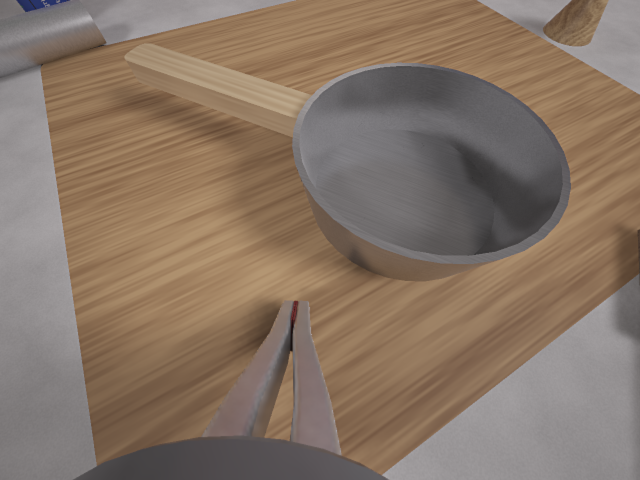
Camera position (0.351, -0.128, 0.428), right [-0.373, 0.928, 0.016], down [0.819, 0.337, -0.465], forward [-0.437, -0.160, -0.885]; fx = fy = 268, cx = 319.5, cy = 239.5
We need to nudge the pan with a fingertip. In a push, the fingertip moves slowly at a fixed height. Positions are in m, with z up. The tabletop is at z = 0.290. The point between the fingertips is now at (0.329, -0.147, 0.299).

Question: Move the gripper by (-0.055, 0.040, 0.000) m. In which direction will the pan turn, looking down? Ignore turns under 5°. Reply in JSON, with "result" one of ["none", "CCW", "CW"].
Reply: {"result": "CCW"}
